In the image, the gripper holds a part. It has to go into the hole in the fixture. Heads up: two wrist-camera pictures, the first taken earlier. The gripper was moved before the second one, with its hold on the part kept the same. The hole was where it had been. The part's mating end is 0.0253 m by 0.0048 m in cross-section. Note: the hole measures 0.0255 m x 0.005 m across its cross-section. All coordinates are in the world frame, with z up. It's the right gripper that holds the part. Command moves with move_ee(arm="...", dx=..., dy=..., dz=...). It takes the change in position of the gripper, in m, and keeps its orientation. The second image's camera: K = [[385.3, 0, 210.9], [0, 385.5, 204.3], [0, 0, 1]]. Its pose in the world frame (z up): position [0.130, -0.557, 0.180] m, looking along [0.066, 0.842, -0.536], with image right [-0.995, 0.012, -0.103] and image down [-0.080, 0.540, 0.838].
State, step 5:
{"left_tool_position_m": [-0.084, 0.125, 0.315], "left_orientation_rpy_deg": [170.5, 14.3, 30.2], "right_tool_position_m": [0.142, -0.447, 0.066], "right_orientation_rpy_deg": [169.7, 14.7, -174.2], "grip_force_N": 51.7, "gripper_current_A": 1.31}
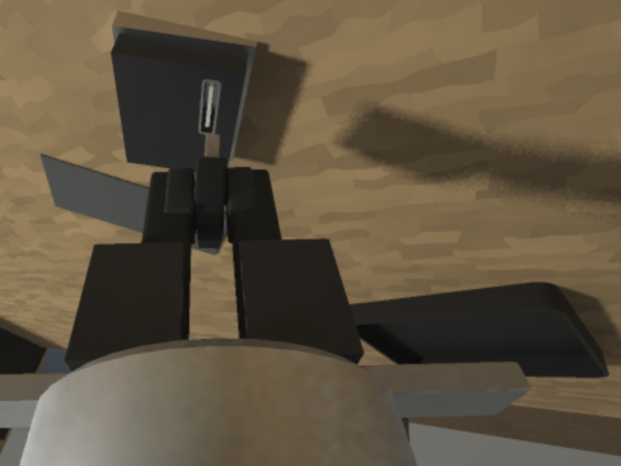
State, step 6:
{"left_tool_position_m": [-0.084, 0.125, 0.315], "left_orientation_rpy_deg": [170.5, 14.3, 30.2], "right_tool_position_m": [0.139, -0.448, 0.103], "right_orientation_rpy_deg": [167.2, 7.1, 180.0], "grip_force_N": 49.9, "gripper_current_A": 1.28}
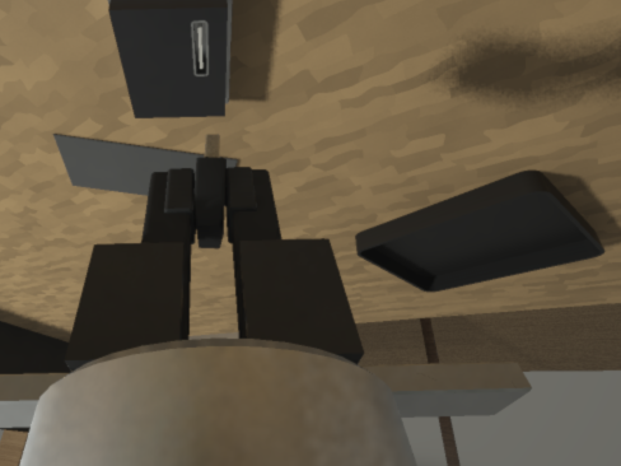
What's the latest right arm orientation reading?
[167.2, 7.1, 180.0]
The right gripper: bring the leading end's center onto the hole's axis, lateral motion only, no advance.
move_ee(arm="right", dx=0.004, dy=-0.002, dz=0.001)
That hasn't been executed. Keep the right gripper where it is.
move_ee(arm="right", dx=0.000, dy=0.000, dz=0.000)
